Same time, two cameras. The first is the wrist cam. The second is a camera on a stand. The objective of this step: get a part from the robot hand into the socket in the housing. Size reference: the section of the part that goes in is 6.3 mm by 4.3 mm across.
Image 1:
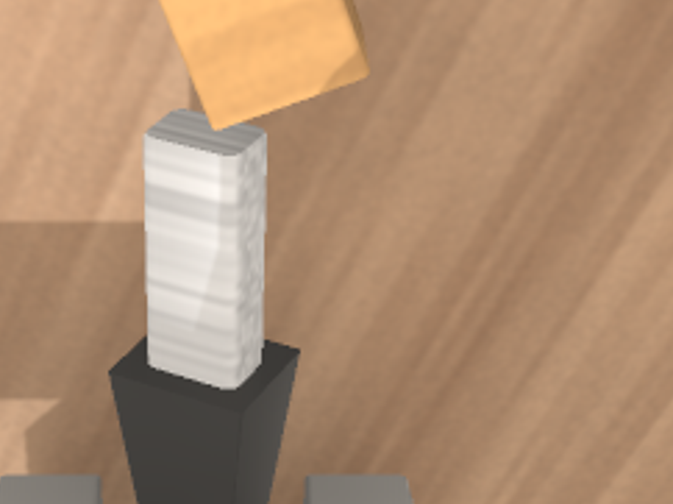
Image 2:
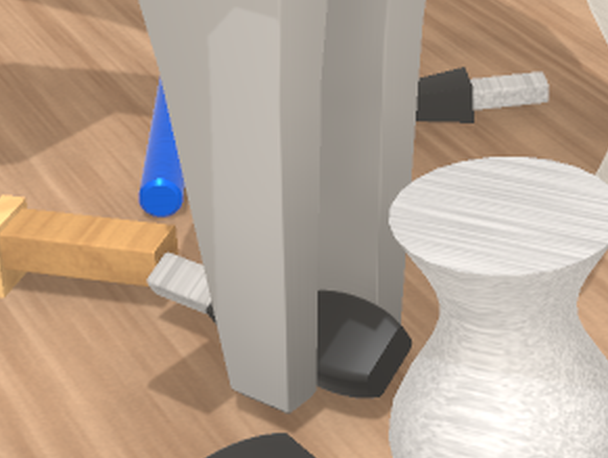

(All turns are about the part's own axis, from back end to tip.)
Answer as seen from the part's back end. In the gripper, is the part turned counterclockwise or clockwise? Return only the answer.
Counterclockwise
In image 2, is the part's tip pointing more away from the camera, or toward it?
Away
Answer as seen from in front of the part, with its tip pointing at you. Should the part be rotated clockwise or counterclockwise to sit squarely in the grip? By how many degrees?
Counterclockwise, 28.7 degrees
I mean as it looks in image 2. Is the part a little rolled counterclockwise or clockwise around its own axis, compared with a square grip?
Counterclockwise
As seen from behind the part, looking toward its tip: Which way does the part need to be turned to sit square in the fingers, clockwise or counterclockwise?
Clockwise
